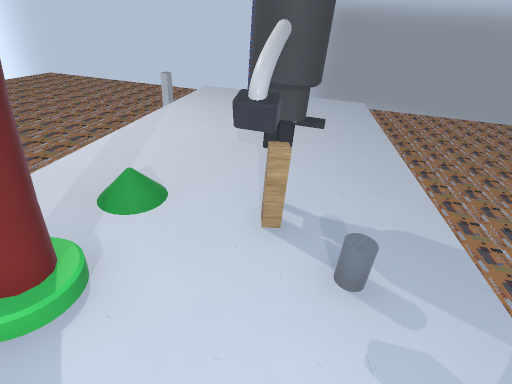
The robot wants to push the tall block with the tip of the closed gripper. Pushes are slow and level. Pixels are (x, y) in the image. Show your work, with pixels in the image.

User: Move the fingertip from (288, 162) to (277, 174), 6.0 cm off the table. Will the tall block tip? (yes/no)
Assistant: Center of mass: (274, 186)
The push is 6.0 cm up, and the edge of the base is 1.2 cm past the center of mass.
Tipping takes table friction over about 0.2, and most tables have more.
Answer: yes
